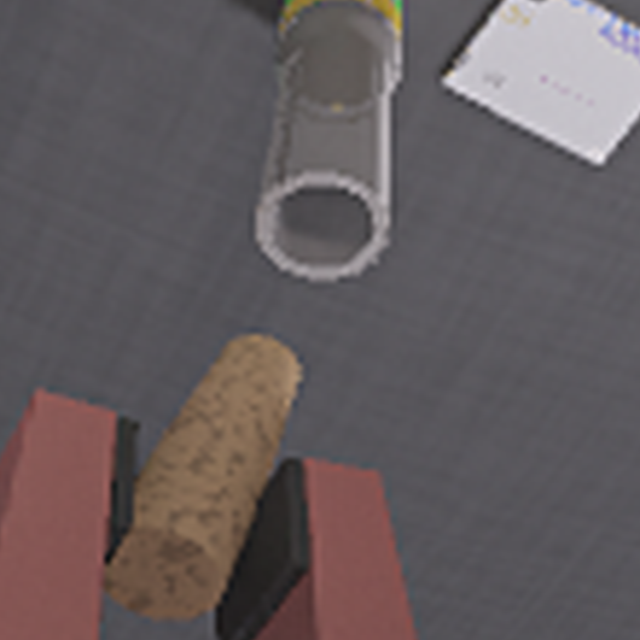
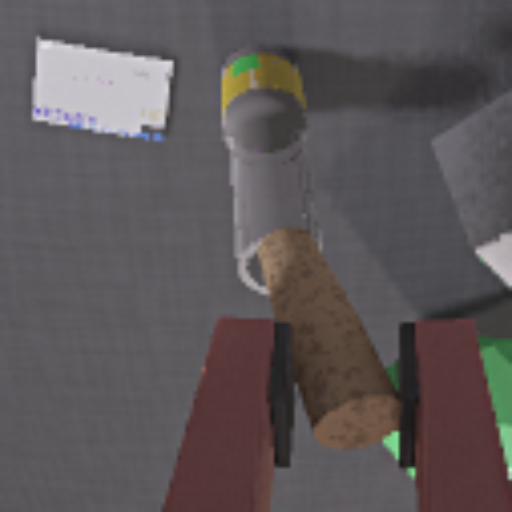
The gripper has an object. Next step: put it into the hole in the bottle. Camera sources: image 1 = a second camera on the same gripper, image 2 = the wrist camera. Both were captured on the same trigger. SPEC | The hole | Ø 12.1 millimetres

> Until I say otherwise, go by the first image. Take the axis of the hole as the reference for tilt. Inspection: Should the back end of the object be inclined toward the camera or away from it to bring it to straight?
The back end should be inclined 4° away from the camera.
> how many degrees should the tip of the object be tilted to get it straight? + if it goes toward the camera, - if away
+4°
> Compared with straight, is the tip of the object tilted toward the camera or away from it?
The tip is tilted 4° away from the camera.
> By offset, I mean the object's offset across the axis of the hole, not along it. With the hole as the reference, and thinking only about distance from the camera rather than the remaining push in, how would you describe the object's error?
Further from the camera than the target
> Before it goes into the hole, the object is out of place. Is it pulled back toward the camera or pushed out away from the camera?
Pushed out
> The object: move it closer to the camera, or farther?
Closer
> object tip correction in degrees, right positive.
-9
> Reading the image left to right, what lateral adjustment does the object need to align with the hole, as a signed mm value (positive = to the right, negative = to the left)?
+4.8 mm
